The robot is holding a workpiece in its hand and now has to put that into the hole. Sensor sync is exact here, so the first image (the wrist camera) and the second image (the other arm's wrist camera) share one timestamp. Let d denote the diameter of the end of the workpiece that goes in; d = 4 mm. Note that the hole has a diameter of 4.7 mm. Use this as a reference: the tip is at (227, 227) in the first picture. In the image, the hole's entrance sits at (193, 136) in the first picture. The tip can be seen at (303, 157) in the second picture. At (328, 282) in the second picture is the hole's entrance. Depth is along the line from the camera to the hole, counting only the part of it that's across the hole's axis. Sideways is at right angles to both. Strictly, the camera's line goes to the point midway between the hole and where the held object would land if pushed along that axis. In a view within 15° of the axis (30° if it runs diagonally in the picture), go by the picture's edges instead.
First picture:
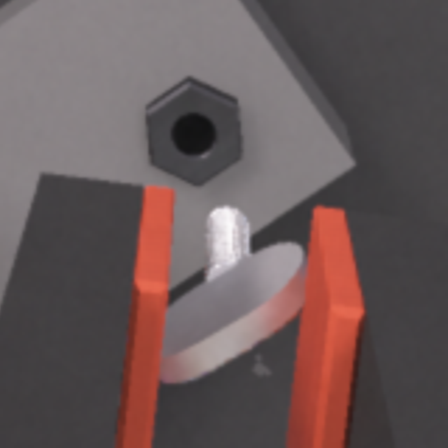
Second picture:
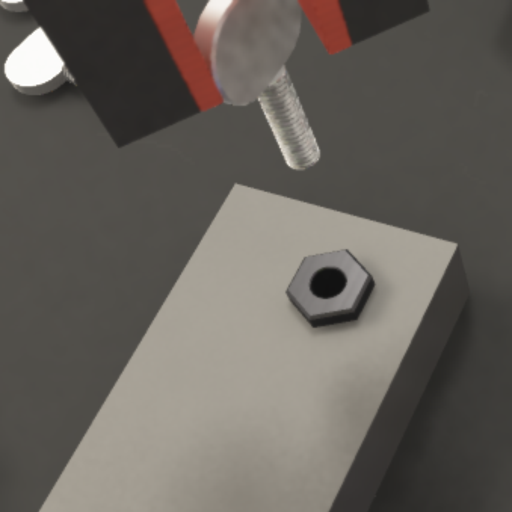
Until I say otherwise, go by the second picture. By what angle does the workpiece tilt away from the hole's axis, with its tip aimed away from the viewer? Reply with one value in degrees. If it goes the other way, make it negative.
-2.6

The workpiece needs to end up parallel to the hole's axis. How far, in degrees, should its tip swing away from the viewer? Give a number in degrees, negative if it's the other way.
2.6
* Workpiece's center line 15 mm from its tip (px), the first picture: (229, 298)
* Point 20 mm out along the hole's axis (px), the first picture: (190, 212)
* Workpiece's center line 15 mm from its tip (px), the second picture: (259, 54)
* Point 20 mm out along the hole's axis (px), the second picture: (283, 185)
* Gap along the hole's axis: 22.5 mm
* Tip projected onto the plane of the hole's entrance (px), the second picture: (351, 270)
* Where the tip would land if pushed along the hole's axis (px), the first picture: (225, 138)

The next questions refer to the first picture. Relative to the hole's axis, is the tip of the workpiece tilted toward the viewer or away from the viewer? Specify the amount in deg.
2.6° away
